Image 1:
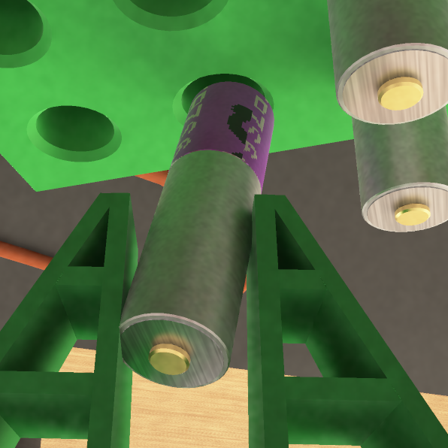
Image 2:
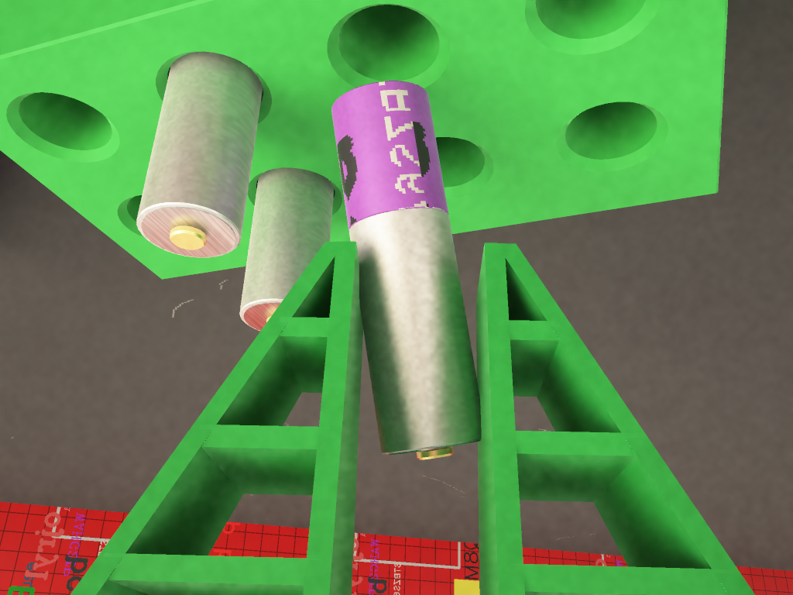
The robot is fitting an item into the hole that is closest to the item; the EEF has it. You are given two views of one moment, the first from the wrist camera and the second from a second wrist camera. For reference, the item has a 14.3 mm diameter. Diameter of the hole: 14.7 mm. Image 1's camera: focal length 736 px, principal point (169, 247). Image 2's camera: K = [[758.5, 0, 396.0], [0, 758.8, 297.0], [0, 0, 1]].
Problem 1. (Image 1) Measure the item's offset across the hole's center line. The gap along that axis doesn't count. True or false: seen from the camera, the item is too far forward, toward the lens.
True
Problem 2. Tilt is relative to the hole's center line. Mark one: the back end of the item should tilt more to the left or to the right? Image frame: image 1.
right
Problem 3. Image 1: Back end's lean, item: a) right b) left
b
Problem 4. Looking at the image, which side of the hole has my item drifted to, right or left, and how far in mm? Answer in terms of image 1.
Right, 1.5 mm
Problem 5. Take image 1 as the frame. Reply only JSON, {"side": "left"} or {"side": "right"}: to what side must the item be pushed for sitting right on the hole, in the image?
{"side": "left"}
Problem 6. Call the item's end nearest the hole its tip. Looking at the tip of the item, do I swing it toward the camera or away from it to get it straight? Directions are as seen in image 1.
Toward
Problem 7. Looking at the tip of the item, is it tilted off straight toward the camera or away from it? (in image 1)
Away
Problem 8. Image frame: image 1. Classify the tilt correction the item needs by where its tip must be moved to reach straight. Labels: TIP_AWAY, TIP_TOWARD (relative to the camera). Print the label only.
TIP_TOWARD
